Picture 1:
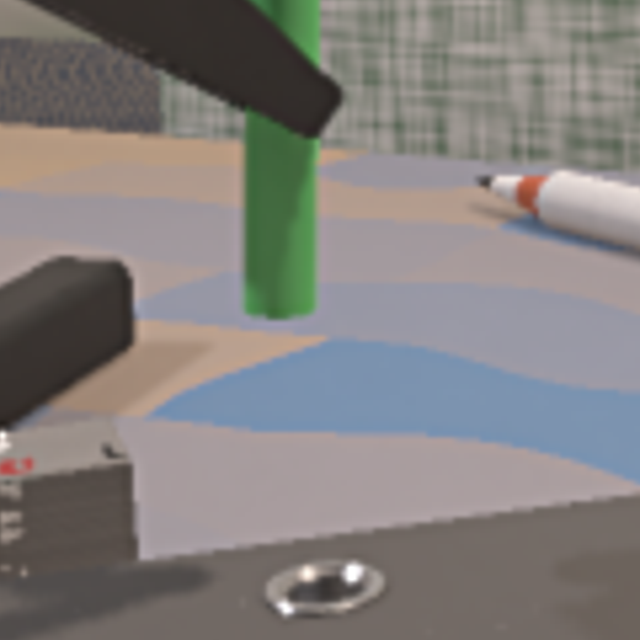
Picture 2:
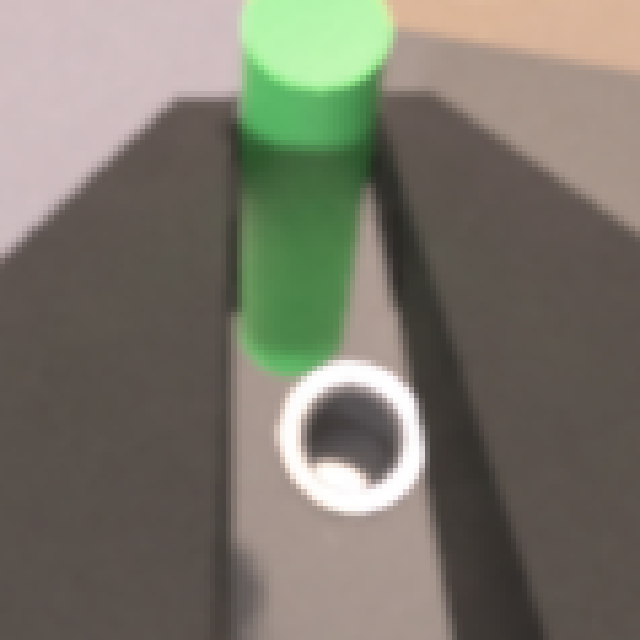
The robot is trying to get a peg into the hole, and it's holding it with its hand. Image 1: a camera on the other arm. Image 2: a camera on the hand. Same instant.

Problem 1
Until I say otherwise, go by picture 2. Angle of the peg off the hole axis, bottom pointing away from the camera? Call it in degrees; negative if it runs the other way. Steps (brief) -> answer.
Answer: Bottom at (291, 324)
50 mm back along its center line: (315, 44)
If it were straight, that would be at (298, 78)
The difference has a component of 36.8 px further from the camera
At about 11.24 px/mm, that's 36.8 / 11.24 = 3.3 mm
Its upper end leans asin(3.3 / 50) = 4° that way, so its bottom points nearer to the camera
Final answer: -4
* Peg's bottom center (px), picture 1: (279, 309)
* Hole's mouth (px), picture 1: (324, 584)
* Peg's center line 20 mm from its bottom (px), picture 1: (281, 180)
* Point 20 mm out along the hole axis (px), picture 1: (317, 460)
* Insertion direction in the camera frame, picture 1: [0.03, 0.98, 0.18]
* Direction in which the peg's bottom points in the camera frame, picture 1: [-0.04, 0.98, 0.17]
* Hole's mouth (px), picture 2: (352, 435)
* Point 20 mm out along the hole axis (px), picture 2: (359, 381)
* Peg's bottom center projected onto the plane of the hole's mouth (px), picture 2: (288, 449)
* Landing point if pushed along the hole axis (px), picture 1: (295, 569)
